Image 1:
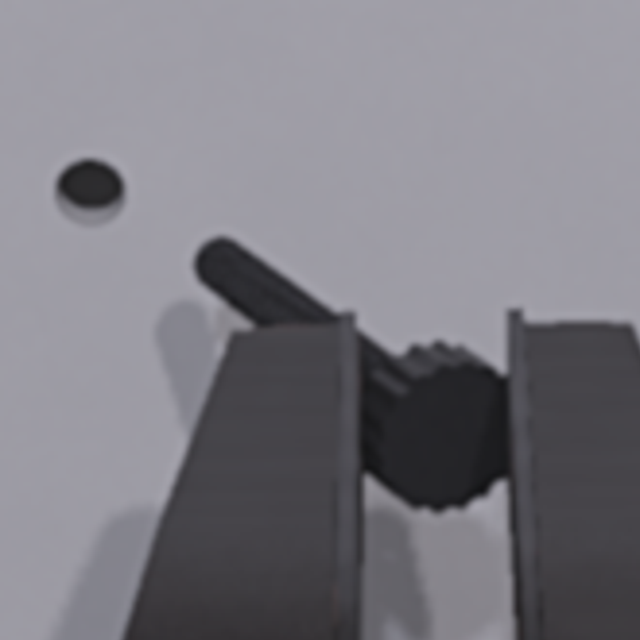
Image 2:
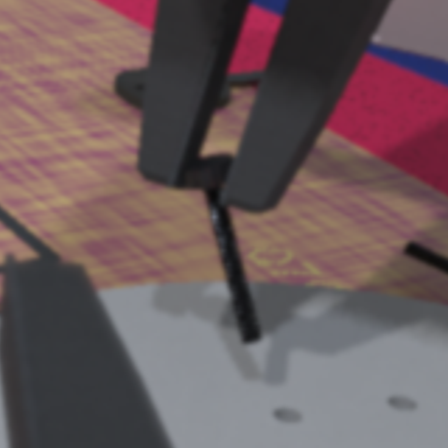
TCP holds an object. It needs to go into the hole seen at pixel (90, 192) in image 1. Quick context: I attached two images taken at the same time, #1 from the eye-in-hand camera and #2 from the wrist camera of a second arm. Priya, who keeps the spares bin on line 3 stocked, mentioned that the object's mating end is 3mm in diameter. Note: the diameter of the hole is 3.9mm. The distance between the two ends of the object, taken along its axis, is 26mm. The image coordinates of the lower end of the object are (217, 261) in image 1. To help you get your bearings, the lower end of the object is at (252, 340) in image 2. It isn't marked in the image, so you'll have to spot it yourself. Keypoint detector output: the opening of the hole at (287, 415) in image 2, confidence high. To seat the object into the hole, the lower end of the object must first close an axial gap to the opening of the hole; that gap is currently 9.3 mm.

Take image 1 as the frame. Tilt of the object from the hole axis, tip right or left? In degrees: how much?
Left, 22°

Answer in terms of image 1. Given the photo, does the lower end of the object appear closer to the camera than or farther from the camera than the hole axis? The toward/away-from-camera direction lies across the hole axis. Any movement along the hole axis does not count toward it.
Farther

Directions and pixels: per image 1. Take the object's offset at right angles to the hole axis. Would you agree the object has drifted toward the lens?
No

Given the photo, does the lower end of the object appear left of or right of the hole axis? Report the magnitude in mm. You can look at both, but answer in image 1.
Right, 7 mm
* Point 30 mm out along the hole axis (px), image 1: (73, 399)
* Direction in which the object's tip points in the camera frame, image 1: [-0.46, -0.35, 0.82]
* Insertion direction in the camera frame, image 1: [-0.10, -0.39, 0.92]
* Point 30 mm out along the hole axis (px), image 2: (321, 216)
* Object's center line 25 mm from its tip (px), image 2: (208, 168)
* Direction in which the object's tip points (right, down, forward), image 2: [0.31, 0.91, 0.28]
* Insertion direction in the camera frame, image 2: [-0.01, 0.87, 0.49]
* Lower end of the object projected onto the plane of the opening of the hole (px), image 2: (243, 398)
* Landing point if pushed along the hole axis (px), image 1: (214, 206)
